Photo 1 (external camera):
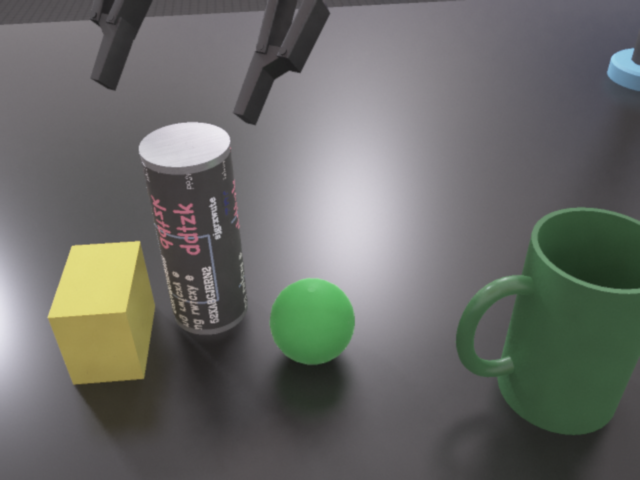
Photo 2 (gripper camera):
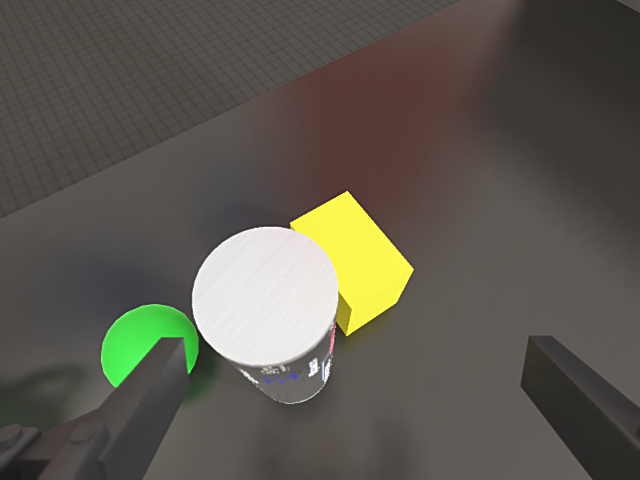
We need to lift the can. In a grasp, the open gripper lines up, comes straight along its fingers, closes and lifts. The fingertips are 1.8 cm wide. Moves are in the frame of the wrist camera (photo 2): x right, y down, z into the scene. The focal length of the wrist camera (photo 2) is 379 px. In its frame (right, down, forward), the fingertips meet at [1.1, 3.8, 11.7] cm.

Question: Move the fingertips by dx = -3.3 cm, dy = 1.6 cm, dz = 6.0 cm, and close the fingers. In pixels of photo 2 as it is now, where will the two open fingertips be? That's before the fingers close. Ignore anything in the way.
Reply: [162, 354] and [384, 354]

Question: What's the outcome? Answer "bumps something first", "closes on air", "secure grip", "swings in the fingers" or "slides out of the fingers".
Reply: secure grip

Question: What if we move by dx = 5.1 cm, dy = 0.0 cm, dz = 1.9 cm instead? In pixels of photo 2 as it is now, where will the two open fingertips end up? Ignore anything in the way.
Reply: [346, 345] and [636, 344]

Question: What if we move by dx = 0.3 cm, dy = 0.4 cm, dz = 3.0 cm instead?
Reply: [221, 348] and [490, 347]
